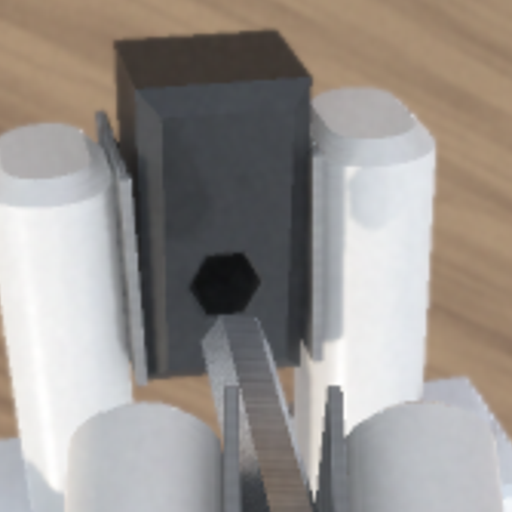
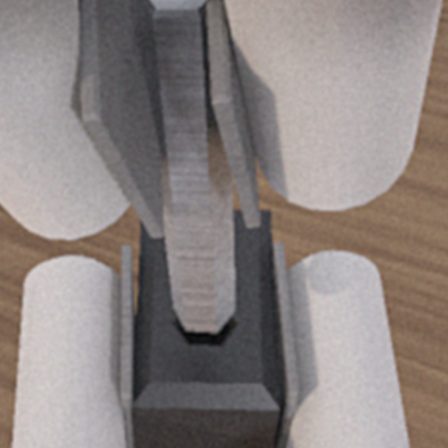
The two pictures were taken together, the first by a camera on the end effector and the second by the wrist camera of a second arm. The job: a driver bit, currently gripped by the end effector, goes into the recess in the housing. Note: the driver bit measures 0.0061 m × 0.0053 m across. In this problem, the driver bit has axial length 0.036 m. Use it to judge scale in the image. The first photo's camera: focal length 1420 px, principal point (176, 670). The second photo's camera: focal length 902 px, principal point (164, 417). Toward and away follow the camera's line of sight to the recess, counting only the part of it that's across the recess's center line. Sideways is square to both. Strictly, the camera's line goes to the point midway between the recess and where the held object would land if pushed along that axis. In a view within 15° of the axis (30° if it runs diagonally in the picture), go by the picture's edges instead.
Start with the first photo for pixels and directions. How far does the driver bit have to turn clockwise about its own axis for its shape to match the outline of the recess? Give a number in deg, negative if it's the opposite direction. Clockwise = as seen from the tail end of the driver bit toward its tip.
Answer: -6

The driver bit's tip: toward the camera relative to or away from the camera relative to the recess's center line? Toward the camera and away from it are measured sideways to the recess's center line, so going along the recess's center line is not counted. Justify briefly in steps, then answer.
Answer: The first photo: tip at (234, 341), recess at (226, 286)
The second photo: tip at (204, 311), recess at (205, 320)
Let g be the gap along the axis, d the offset away from the first photo's camera, and s the offset to the right in the first photo
s ≈ -1.2 mm
In the first photo it looks 4.6 mm out along the axis: 0.45 g + 0.89 d + 0.01 s = 4.6
In the second photo it looks 0.9 mm out along the axis: 0.58 g - 0.74 d + 0.34 s = 0.9
Solving: g = 5.4 mm, d = 2.5 mm
Answer: Away

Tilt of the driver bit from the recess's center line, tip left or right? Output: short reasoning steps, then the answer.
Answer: Tip at (234, 341)
20 mm back along its center line: (264, 458)
If it were straight, that would be at (283, 456)
The difference has a component of 17.7 px left
At about 12.84 px/mm, that's 17.7 / 12.84 = 1.4 mm
Its tail end leans asin(1.4 / 20) = 4° that way, so its tip points right
Answer: Right
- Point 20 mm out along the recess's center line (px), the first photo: (272, 392)
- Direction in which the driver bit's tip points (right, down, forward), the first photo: [-0.09, -0.64, 0.77]
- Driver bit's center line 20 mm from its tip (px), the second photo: (193, 163)
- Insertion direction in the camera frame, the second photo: [0.01, 0.49, 0.87]
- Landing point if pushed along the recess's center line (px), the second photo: (202, 341)
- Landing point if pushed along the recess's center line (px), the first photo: (223, 314)
